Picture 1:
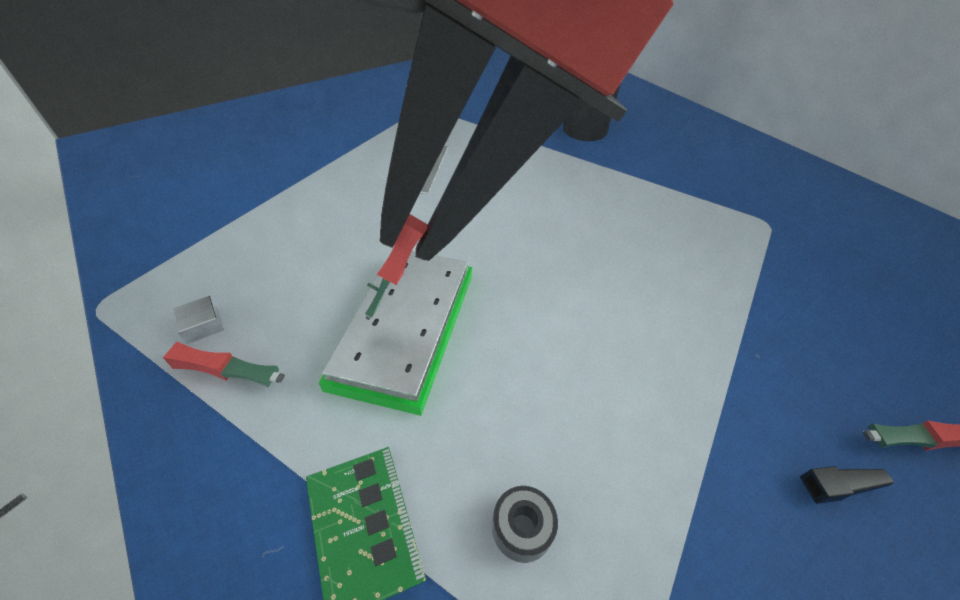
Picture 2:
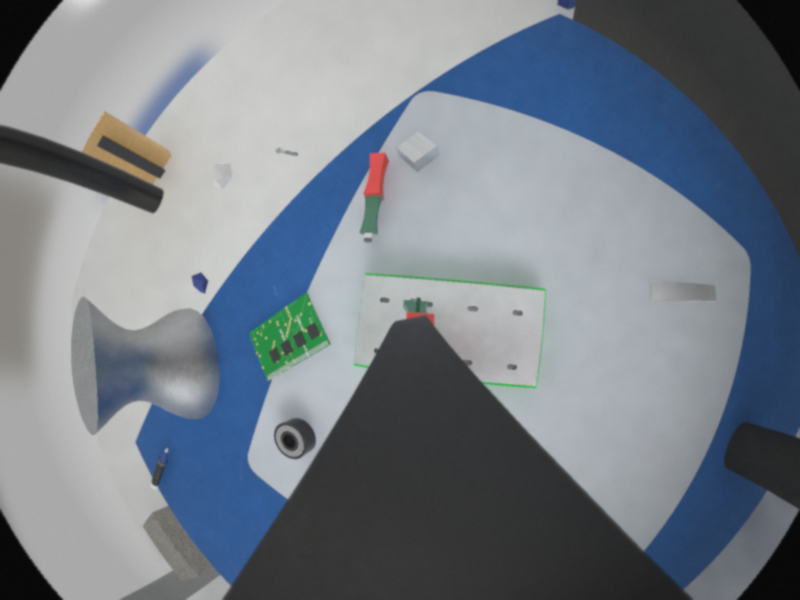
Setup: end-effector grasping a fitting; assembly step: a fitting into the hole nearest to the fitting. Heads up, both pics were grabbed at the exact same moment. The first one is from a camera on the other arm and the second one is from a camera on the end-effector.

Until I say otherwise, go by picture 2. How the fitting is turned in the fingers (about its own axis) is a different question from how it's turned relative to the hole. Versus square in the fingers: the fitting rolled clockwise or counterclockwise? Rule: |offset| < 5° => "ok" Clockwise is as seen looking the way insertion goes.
Clockwise
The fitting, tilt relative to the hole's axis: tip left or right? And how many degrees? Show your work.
Tip at (414, 301)
20 mm back along its center line: (416, 313)
If it were straight, that would be at (407, 296)
The difference has a component of 8.5 px right
At about 1.97 px/mm, that's 8.5 / 1.97 = 4.3 mm
Its back end leans asin(4.3 / 20) = 12° that way, so its tip points left
=> Left, 12°
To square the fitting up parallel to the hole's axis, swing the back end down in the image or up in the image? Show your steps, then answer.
Tip at (414, 301)
20 mm back along its center line: (416, 313)
If it were straight, that would be at (407, 296)
The difference has a component of 17.1 px down in the image
At about 1.99 px/mm, that's 17.1 / 1.99 = 8.6 mm
Its back end leans asin(8.6 / 20) = 25° that way, so its tip points up in the image
=> Up
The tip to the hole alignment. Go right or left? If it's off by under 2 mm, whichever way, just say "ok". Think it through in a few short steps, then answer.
Tip at (414, 301), hole at (427, 304)
Gap along the axis ≈ 12.7 mm
Pushed straight in, it lands at (418, 303)
Its miss has a component of 9.9 px left
Scale that way ≈ 1.62 px/mm
Offset = 9.9 / 1.62 = 6.1 mm
=> Right
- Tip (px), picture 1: (368, 316)
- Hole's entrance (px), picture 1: (375, 322)
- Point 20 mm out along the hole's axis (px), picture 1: (370, 301)
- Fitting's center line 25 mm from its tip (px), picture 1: (383, 287)
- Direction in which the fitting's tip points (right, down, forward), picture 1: [-0.48, 0.70, 0.53]
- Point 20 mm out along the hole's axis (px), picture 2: (423, 300)
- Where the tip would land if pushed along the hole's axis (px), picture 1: (371, 329)
